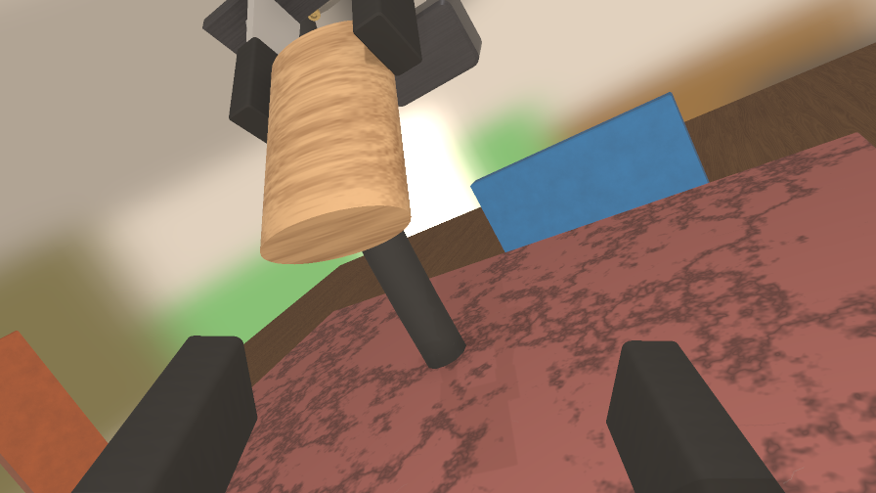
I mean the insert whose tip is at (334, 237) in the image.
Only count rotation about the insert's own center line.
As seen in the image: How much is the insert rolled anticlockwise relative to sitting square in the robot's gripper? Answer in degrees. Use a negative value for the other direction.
-13
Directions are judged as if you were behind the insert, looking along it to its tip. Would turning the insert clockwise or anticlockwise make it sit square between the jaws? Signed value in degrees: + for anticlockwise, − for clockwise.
-13
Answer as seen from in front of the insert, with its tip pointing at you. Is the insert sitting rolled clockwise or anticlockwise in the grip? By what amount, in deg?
13 degrees clockwise
